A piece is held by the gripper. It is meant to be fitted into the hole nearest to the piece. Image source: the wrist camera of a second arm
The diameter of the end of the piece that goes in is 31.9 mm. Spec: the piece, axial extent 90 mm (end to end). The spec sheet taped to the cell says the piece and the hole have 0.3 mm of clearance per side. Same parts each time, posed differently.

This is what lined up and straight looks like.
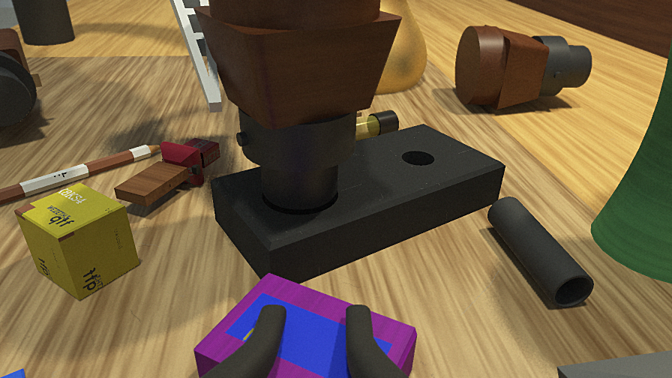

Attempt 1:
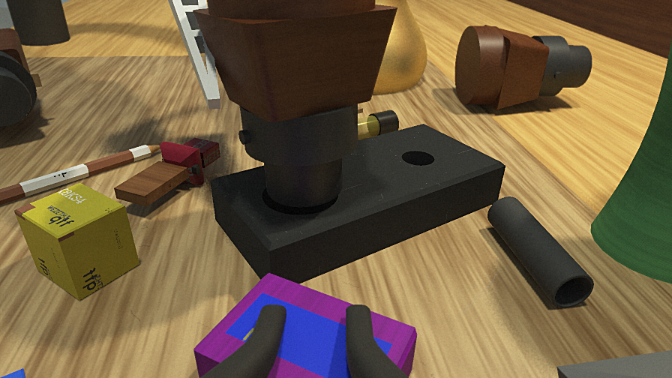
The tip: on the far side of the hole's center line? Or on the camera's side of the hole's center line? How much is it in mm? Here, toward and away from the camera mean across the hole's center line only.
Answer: camera's side, 0.9 mm
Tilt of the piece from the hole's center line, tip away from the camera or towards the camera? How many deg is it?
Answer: towards, 3.6°
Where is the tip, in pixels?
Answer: (305, 189)
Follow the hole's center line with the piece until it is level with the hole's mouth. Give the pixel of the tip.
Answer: (305, 194)
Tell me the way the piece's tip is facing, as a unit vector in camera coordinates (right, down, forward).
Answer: [0.02, 0.89, 0.46]

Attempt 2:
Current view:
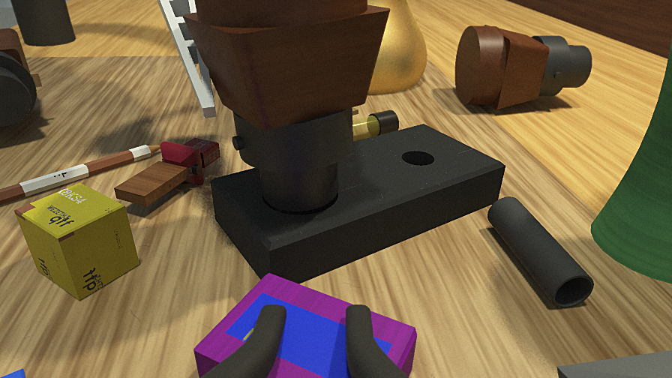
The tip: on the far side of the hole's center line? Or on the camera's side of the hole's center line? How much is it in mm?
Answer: camera's side, 2.2 mm
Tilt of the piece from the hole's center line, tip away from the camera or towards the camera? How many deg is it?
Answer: towards, 1.7°
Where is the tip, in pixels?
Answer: (301, 192)
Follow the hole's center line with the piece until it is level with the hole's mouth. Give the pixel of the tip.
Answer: (301, 196)
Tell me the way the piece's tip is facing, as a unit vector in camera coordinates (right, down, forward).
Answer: [0.04, 0.87, 0.49]

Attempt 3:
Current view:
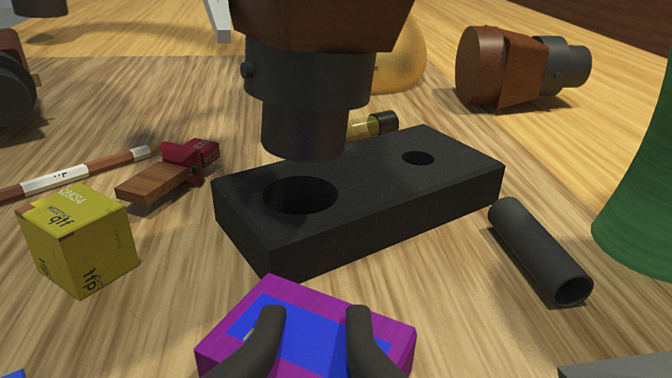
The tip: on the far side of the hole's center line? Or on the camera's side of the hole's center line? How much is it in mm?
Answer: camera's side, 9.6 mm
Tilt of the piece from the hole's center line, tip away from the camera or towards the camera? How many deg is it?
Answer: towards, 4.4°
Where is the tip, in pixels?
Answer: (302, 146)
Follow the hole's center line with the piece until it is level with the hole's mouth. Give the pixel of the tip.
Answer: (303, 205)
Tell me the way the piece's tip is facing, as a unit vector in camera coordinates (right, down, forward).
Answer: [-0.12, 0.89, 0.43]
